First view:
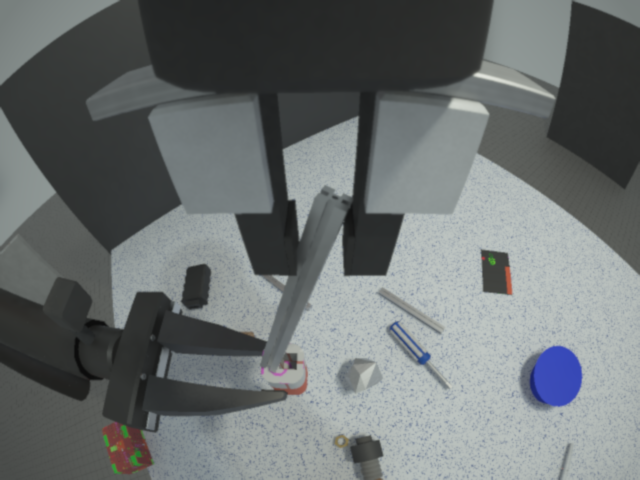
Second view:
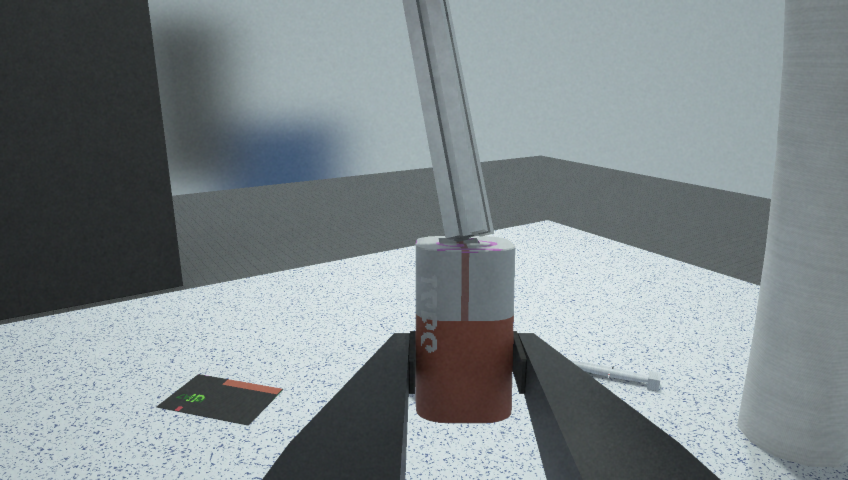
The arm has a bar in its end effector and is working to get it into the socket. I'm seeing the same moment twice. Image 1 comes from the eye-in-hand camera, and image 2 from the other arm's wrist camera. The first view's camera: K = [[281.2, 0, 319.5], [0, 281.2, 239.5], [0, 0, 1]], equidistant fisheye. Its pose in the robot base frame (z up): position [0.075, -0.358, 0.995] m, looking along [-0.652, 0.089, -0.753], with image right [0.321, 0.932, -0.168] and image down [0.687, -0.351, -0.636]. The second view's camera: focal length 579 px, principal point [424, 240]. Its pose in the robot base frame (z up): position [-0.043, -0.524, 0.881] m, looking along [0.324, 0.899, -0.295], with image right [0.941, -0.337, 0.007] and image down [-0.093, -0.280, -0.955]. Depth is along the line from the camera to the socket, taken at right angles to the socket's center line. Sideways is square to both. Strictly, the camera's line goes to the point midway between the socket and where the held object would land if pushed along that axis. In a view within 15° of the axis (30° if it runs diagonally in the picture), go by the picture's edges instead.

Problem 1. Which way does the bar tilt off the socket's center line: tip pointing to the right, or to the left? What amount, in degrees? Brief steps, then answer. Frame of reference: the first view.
Tip at [271, 362]
50 mm back along its center line: [288, 318]
If it were straight, that would be at [252, 331]
The difference has a component of 38.6 px to the right
At about 2.25 px/mm, that's 38.6 / 2.25 = 17.2 mm
Its back end leans asin(17.2 / 50) = 20° that way, so its tip points to the left
Final answer: Left, 20 deg
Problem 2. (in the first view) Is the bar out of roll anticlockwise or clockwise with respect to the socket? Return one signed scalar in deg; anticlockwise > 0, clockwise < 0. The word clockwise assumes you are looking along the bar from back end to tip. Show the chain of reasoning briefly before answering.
Across its tip, its midline runs from [263, 358] to [278, 366]
Matched to the socket, that would run from [262, 361] to [279, 364]
So it's rolled about 20° clockwise
Final answer: -20
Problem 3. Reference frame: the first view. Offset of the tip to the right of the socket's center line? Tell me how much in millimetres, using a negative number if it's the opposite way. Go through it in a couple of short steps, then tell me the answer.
Tip at [271, 362], socket at [288, 361]
Gap along the axis ≈ 2.6 mm
Pushed straight in, it lands at [271, 363]
Its miss has a component of 16.1 px to the left
Scale that way ≈ 1.65 px/mm
Offset = 16.1 / 1.65 = 9.8 mm
Final answer: -9.8
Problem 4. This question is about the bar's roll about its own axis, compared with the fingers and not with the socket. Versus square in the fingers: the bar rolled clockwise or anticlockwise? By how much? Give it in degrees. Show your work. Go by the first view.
Across its tip, its midline runs from [263, 358] to [278, 366]
Square in the fingers, that would run from [262, 361] to [279, 364]
So it's rolled about 19° clockwise
Final answer: Clockwise, 19 deg
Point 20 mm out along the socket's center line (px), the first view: [284, 350]
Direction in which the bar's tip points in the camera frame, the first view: [-0.29, 0.74, 0.61]
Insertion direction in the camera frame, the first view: [0.01, 0.65, 0.76]
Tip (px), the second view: [470, 235]
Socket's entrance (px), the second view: [458, 240]
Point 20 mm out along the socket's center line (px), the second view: [459, 165]
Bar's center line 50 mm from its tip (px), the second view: [436, 53]
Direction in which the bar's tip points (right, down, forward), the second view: [0.17, 0.97, -0.16]
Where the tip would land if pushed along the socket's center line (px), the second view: [470, 246]
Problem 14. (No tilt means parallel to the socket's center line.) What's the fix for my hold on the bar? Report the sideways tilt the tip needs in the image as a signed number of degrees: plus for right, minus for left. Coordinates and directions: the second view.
-11°
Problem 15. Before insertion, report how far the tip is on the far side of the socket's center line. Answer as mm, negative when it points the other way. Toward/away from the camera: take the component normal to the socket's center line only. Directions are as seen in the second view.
-9.7
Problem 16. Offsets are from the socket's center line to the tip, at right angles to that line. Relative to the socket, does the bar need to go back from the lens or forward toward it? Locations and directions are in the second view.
Back from the lens, 9.7 mm.
